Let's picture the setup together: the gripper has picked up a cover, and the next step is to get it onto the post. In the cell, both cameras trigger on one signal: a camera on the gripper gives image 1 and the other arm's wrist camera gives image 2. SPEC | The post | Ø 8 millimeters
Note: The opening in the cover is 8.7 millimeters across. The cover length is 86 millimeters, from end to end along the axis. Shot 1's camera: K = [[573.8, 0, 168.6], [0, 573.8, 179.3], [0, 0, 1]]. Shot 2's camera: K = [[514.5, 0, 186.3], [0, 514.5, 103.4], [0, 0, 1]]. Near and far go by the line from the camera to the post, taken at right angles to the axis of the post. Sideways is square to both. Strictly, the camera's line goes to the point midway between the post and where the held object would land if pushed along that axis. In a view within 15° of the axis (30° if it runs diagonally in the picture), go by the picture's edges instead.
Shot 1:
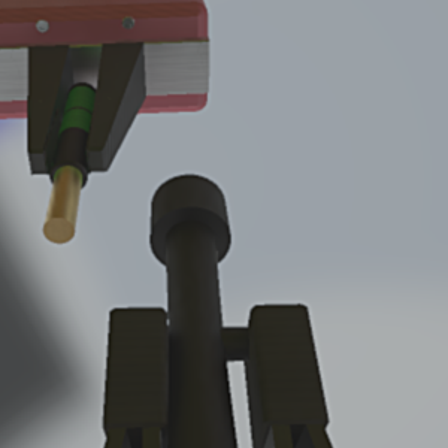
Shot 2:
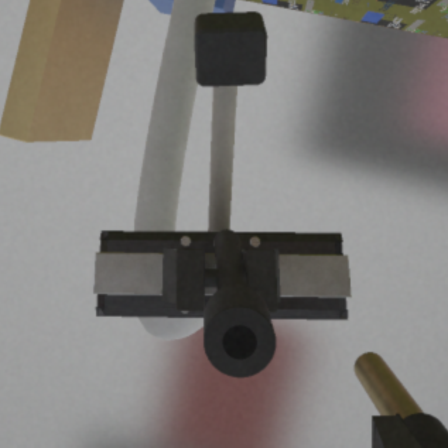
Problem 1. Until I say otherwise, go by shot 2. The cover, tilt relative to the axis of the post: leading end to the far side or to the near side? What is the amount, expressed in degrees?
near side, 1 degree
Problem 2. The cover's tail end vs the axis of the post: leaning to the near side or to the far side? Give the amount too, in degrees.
far side, 1 degree
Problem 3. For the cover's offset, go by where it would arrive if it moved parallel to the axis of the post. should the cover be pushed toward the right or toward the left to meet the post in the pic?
toward the right
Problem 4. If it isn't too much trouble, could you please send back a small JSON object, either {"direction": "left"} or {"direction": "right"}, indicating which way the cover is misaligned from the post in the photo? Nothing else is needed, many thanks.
{"direction": "left"}
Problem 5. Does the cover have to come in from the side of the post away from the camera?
No
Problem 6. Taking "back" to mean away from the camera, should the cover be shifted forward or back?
back
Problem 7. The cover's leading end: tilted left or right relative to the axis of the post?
left
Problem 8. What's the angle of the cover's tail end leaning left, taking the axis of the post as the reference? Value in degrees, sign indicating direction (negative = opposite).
-3
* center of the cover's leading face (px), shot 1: (188,205)
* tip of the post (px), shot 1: (58,231)
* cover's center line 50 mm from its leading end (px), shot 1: (198,367)
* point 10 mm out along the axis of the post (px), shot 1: (54,255)
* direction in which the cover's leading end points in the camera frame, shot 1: [0.00, -0.51, 0.86]
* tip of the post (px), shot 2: (369,367)
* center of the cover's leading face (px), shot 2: (239,342)
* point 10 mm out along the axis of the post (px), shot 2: (356,348)
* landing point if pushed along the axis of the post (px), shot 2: (240,344)
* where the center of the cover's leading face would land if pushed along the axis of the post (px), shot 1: (187,203)
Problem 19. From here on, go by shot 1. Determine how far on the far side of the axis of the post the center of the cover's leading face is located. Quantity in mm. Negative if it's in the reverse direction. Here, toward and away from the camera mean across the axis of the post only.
-9
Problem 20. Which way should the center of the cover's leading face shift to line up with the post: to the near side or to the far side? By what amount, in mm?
far side, 9 mm
